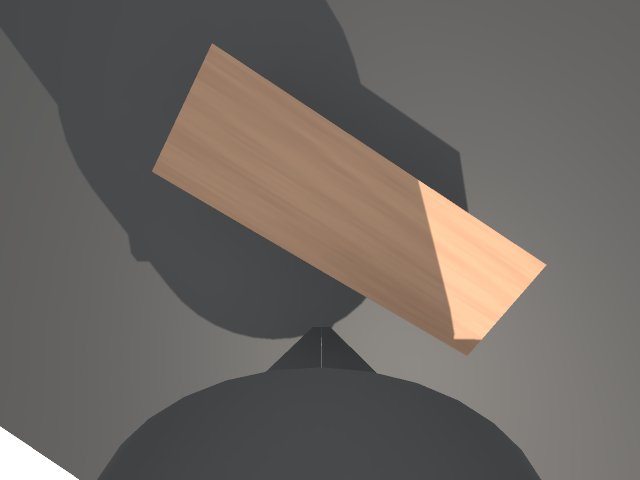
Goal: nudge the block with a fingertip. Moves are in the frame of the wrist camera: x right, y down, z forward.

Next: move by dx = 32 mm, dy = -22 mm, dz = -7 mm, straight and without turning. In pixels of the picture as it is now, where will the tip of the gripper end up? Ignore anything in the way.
[409, 284]

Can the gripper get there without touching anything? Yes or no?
No
